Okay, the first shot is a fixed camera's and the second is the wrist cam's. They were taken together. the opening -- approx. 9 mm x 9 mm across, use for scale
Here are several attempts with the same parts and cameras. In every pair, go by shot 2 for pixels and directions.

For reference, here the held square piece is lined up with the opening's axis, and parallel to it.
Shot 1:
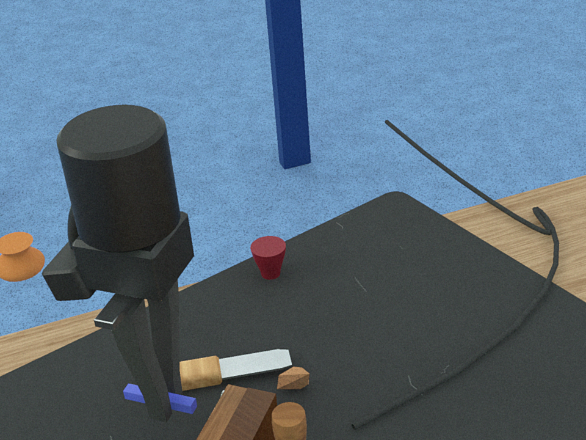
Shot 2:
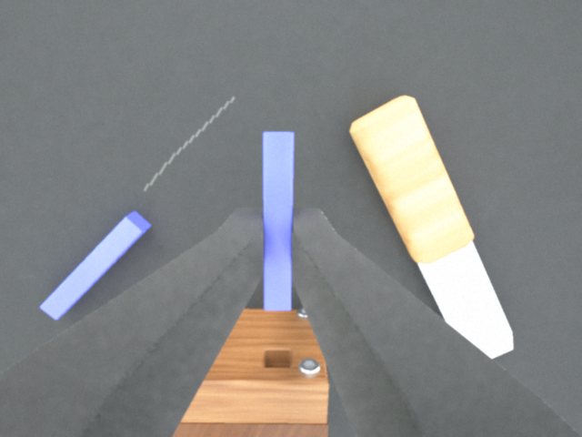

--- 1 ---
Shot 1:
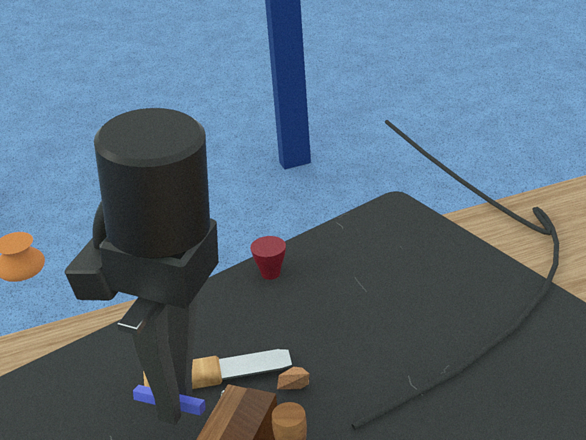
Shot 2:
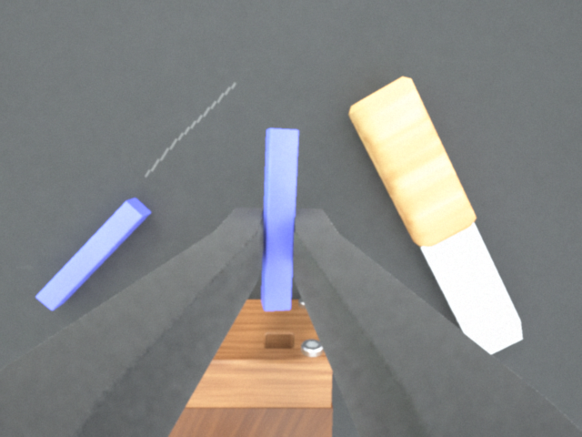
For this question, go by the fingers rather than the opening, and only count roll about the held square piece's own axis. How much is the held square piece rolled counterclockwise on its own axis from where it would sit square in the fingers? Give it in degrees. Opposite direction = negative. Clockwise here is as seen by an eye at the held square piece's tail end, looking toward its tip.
11

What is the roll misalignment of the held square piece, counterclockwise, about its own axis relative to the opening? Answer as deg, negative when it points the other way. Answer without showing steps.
11

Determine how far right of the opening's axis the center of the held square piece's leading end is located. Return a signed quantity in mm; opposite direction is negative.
-1.0

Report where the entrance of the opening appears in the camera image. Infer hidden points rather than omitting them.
(279, 340)

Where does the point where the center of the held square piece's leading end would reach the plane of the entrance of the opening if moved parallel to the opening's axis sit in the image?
(275, 342)

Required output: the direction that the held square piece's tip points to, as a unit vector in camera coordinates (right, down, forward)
[-0.04, 0.99, 0.16]

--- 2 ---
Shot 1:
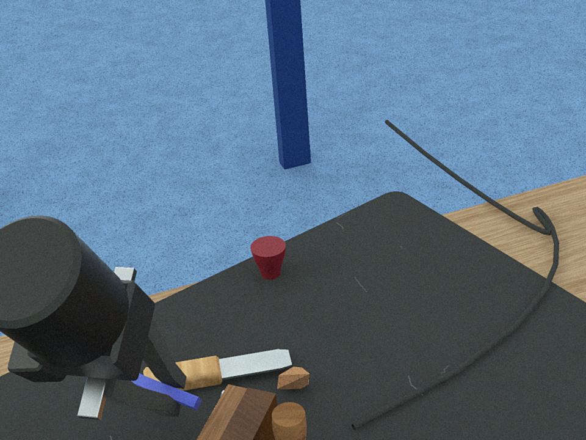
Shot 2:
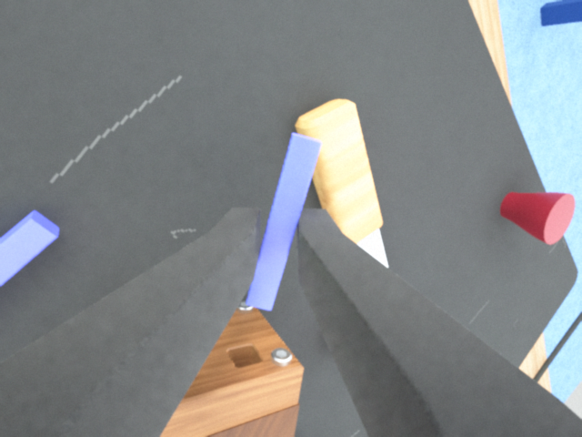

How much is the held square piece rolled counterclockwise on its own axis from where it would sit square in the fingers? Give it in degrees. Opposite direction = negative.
0

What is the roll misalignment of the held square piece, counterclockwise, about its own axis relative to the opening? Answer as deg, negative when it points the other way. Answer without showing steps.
-29

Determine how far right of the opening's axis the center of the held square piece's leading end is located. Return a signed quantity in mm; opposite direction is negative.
2.7

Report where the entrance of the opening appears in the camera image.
(244, 354)

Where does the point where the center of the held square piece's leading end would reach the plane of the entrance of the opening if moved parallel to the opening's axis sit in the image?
(253, 351)

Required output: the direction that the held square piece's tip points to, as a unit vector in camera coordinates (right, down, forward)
[-0.27, 0.92, 0.28]

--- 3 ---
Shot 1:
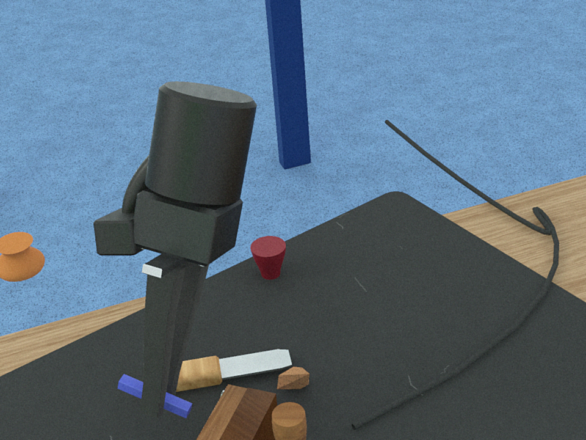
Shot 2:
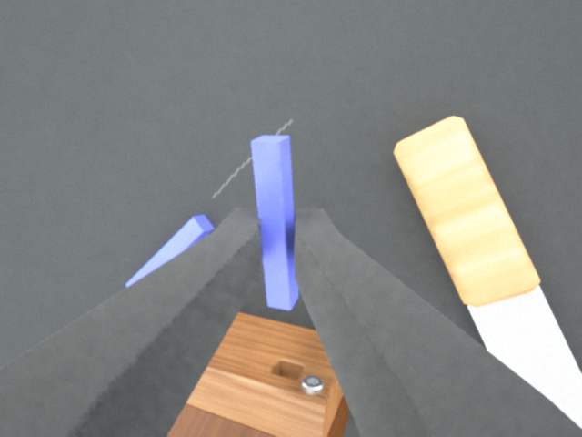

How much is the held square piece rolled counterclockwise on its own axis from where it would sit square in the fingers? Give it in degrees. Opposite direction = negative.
-20

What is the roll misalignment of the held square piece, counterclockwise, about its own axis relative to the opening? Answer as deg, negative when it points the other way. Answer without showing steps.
1

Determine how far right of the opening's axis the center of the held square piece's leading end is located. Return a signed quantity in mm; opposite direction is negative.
-3.1

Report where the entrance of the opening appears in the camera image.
(288, 368)

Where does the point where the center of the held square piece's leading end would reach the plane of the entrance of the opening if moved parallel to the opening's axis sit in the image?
(279, 363)

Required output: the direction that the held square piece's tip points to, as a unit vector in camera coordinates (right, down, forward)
[0.06, 0.92, 0.40]

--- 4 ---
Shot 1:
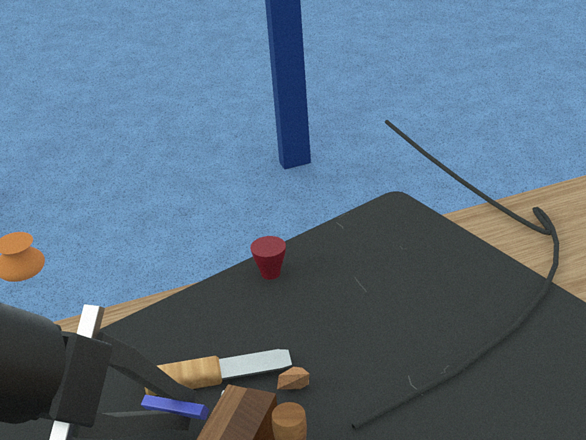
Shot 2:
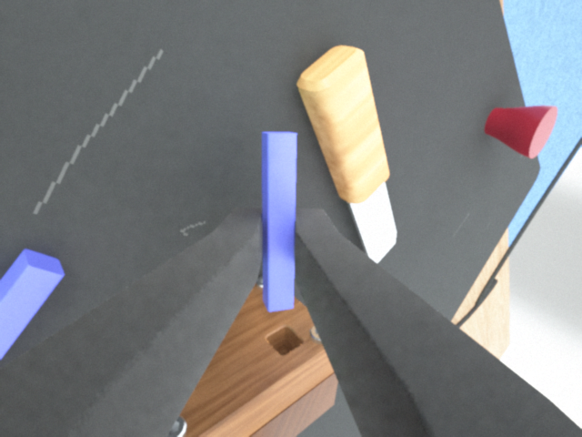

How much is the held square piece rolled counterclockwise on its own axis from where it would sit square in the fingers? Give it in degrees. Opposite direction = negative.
17

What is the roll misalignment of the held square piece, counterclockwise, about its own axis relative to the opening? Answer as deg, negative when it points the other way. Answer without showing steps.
-23

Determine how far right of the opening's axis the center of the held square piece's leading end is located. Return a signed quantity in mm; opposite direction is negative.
-2.6

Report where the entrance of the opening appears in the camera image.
(284, 339)

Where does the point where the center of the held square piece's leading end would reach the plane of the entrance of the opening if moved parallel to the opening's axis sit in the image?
(276, 331)

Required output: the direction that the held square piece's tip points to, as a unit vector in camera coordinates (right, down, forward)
[-0.02, 0.96, 0.27]

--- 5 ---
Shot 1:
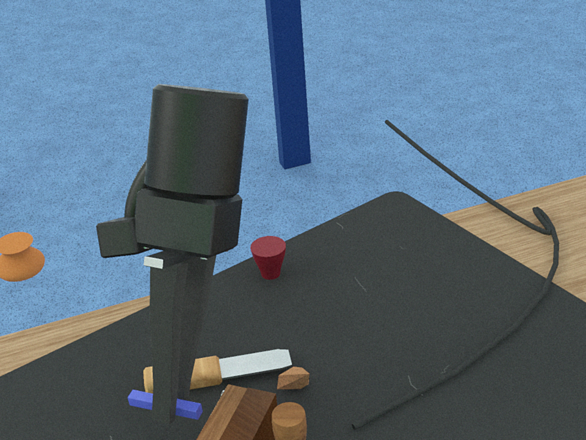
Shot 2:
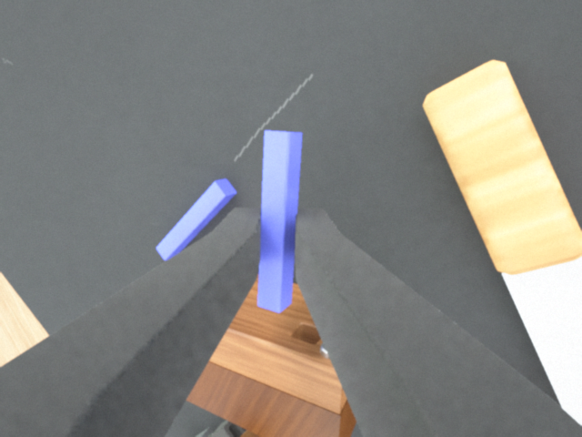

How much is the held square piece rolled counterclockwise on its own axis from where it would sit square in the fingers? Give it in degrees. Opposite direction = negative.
-29

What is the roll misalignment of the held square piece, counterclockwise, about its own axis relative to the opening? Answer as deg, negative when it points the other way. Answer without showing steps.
-1

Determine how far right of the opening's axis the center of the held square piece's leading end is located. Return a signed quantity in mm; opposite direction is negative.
-11.0

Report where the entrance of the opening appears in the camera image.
(308, 332)

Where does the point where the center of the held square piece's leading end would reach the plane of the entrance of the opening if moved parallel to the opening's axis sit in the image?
(273, 334)

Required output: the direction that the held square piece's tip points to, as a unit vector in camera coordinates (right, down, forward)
[-0.06, 0.97, 0.22]
